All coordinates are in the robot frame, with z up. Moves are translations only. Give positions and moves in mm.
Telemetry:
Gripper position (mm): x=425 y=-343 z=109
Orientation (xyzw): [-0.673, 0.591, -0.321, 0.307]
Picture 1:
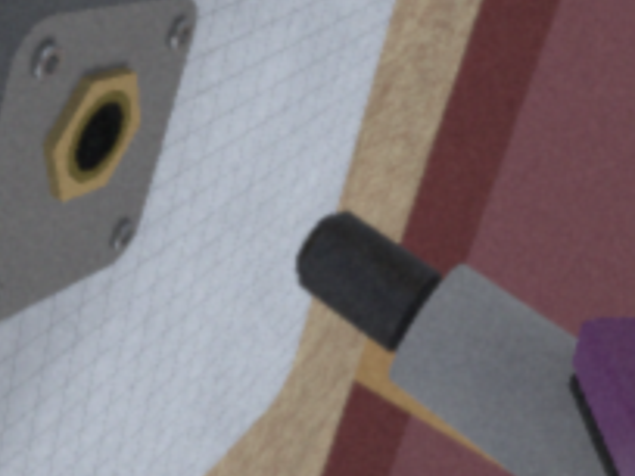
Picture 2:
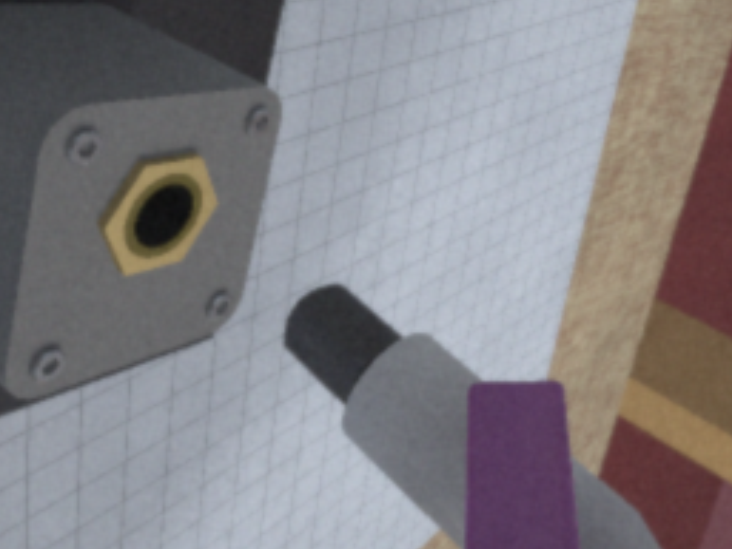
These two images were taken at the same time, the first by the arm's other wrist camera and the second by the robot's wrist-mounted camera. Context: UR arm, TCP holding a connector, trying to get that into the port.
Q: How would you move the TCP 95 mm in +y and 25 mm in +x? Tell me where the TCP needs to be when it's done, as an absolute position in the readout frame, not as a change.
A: x=450 y=-248 z=109

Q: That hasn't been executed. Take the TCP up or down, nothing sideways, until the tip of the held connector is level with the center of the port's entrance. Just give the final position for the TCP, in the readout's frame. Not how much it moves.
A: x=425 y=-343 z=77

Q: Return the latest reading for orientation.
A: [-0.673, 0.591, -0.321, 0.307]
